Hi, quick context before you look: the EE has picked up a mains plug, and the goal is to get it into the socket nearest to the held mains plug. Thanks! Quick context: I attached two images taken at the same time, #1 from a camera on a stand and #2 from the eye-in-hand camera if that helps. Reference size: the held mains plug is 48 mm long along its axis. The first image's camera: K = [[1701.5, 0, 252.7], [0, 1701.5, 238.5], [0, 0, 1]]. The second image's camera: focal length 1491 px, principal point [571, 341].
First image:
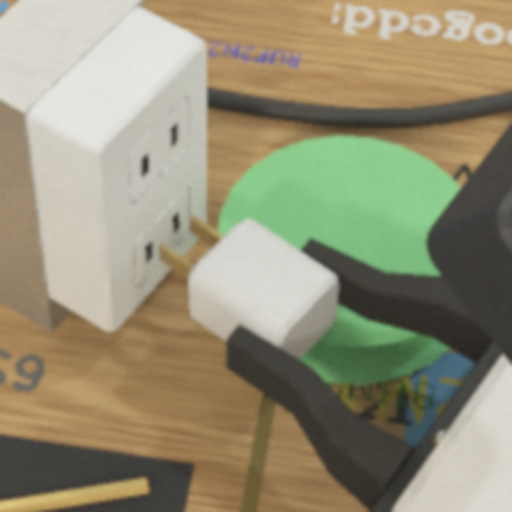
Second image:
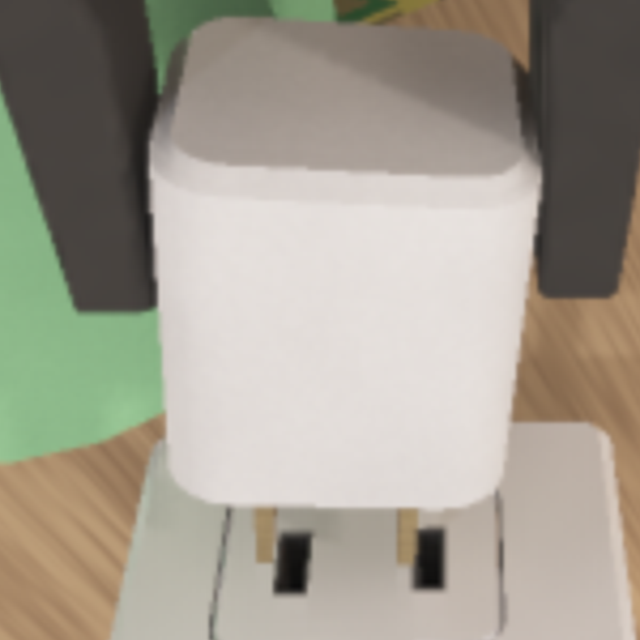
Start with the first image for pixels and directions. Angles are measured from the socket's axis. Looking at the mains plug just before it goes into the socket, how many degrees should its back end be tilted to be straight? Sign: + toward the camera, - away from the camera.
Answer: -3°
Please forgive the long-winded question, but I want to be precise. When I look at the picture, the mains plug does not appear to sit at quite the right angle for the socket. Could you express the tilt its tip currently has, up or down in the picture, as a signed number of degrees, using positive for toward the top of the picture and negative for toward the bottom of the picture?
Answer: +4°
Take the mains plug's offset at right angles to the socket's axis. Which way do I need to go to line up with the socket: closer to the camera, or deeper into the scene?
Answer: Closer to the camera.
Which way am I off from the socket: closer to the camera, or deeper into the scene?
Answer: Deeper into the scene.
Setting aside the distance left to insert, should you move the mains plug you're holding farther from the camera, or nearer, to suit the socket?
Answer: Nearer
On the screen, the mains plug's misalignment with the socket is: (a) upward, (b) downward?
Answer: (a) upward
